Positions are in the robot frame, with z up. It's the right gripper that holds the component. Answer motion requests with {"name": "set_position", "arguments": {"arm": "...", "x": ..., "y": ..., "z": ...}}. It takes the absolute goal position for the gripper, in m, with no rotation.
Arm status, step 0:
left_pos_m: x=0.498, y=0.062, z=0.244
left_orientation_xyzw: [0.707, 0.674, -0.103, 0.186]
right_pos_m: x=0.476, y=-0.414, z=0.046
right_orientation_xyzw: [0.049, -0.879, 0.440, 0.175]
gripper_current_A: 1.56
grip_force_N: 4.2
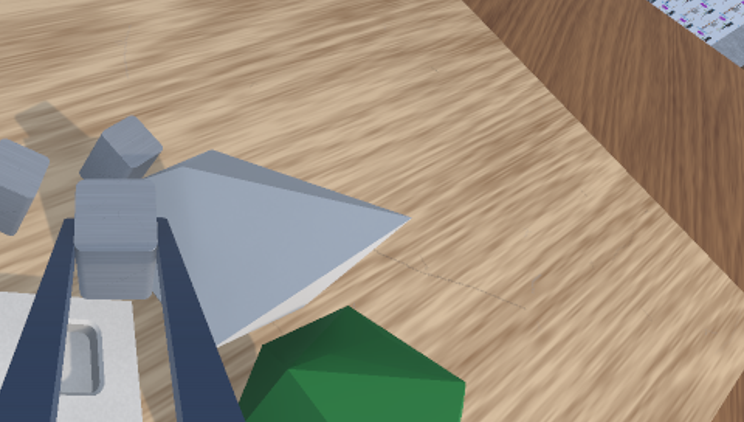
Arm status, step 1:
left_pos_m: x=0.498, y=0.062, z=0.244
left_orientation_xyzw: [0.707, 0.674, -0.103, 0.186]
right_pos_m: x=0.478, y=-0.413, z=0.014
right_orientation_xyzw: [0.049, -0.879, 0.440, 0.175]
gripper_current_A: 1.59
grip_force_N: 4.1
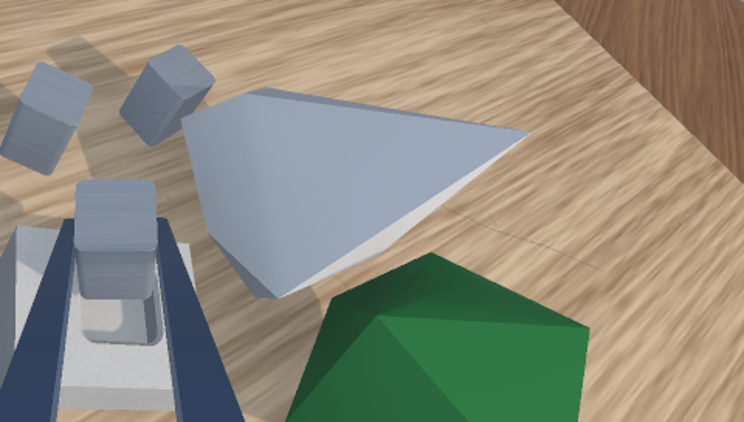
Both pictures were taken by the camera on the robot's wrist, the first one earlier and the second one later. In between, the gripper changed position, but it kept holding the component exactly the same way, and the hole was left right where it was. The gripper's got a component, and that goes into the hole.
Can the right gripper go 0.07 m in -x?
{"name": "set_position", "arguments": {"arm": "right", "x": 0.408, "y": -0.413, "z": 0.014}}

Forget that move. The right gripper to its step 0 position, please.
{"name": "set_position", "arguments": {"arm": "right", "x": 0.476, "y": -0.414, "z": 0.046}}
